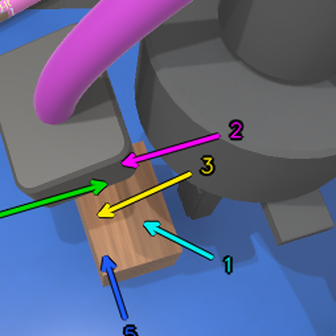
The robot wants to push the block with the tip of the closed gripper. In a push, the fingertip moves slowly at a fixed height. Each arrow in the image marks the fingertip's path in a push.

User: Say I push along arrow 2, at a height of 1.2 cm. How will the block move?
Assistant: It slides, and turns counterclockwise by about 20° (seen from above).
